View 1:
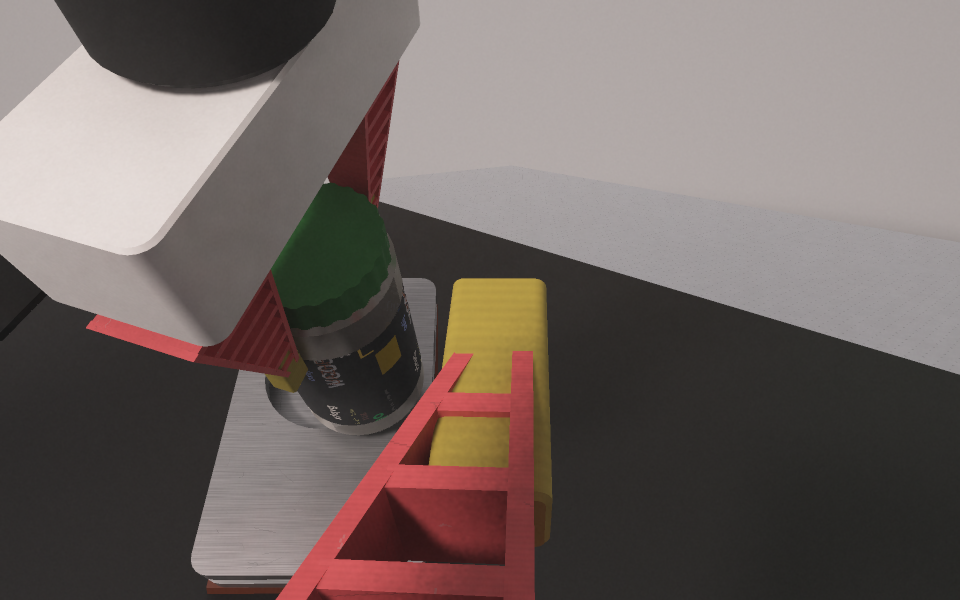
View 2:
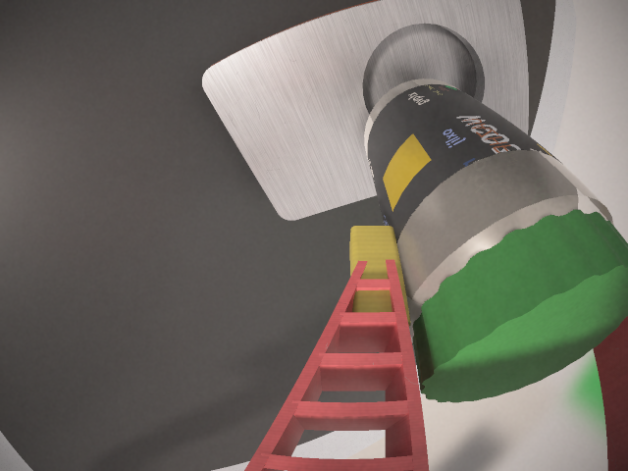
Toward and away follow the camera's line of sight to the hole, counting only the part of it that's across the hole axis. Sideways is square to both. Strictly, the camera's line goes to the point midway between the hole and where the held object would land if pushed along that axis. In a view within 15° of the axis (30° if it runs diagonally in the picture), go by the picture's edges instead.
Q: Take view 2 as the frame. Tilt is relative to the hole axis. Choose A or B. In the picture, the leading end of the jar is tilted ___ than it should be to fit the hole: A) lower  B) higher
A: A
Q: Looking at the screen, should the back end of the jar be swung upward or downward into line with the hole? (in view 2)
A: downward
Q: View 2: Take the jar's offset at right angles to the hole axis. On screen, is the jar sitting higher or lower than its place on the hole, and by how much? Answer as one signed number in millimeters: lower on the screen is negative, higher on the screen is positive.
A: -21 mm
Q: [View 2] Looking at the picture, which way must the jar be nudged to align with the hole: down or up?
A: Up
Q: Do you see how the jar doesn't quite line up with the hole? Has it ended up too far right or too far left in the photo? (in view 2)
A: It's ended up too far left.
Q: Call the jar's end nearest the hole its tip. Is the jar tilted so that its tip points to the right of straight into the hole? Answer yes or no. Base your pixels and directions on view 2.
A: yes
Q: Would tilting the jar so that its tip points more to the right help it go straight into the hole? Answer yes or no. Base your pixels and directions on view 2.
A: no
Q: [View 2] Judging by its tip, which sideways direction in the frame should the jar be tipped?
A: Left
